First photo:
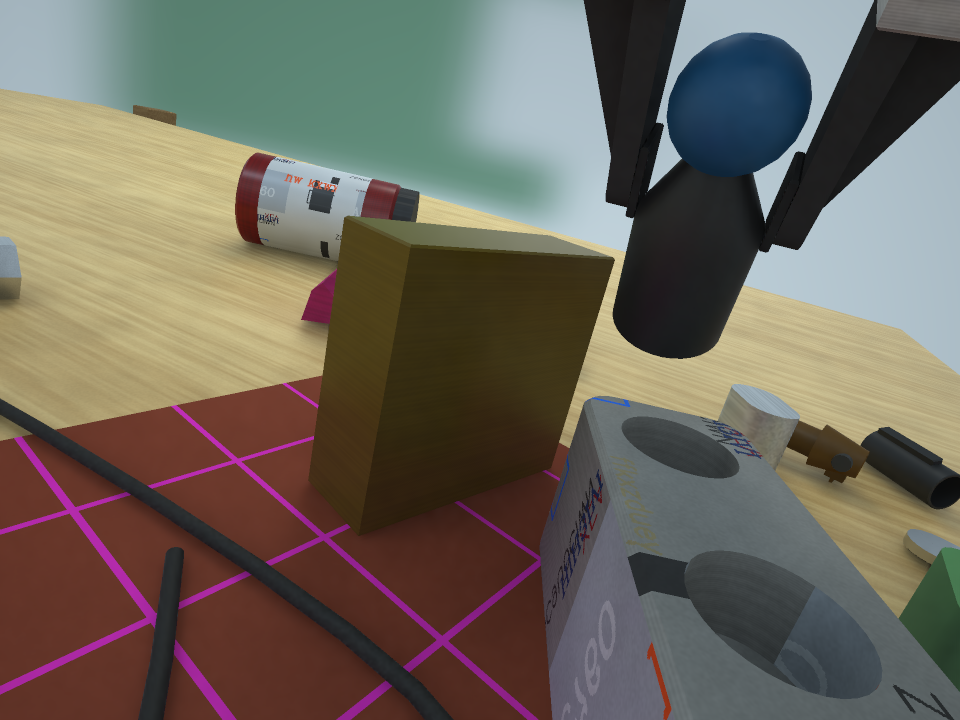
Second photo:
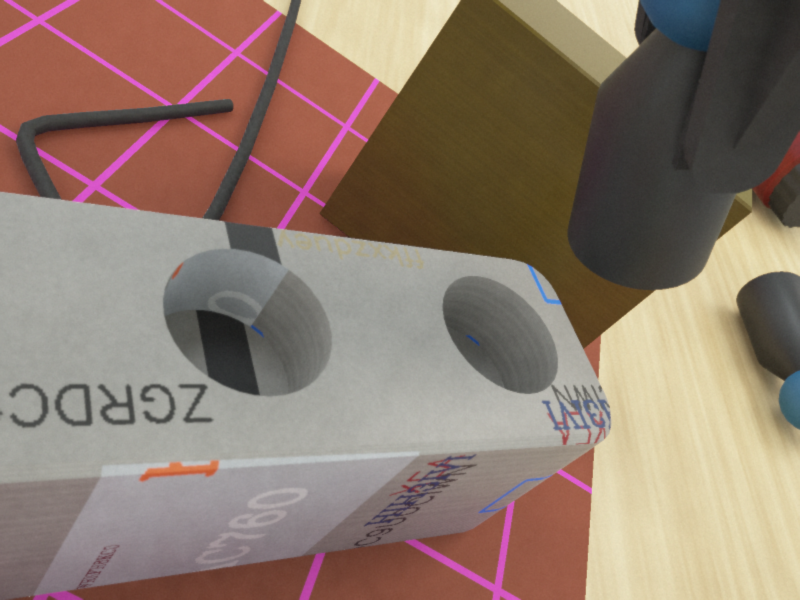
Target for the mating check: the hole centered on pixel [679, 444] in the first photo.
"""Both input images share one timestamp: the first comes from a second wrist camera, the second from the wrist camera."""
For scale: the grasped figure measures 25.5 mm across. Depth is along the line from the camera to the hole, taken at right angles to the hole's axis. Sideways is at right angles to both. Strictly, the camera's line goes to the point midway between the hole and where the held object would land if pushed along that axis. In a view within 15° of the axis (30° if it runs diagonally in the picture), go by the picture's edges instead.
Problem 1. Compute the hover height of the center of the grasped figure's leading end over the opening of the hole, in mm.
22.7 mm
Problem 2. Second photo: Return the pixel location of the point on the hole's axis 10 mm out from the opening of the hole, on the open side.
[535, 301]
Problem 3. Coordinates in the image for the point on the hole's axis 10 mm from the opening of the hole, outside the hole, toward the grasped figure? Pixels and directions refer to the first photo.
[694, 405]
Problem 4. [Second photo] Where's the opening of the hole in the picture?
[501, 332]
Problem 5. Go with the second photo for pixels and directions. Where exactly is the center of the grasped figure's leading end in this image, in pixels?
[636, 241]
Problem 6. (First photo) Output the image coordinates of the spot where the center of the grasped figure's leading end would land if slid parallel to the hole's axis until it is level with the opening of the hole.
[636, 404]
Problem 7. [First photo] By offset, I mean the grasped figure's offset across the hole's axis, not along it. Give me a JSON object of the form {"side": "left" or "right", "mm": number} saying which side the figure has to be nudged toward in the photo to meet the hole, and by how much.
{"side": "right", "mm": 12.2}
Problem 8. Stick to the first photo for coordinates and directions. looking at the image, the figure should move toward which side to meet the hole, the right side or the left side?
the right side
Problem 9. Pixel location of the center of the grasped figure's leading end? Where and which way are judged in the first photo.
[665, 320]
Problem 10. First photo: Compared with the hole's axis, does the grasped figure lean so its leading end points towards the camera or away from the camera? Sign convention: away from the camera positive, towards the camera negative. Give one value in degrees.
30
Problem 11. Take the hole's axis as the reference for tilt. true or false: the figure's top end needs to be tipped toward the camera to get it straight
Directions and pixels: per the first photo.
false
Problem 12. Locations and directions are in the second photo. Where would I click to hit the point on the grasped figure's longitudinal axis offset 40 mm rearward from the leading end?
[700, 40]
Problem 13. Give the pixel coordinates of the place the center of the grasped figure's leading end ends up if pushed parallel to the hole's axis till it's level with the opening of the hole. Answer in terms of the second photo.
[558, 311]
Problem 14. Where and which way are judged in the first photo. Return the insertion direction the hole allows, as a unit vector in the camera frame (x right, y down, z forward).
[-0.22, 0.91, 0.34]
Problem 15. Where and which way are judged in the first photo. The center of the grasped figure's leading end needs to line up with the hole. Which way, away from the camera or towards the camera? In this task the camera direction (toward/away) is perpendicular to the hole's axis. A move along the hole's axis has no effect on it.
towards
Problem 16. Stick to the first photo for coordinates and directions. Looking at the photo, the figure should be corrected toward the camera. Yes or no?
Yes
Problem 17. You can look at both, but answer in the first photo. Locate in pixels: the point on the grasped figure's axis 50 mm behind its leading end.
[733, 115]
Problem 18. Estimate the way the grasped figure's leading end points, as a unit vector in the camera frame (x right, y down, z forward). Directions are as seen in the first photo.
[0.01, 0.67, 0.74]
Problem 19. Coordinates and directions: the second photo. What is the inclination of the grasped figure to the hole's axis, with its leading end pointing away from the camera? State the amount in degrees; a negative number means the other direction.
20
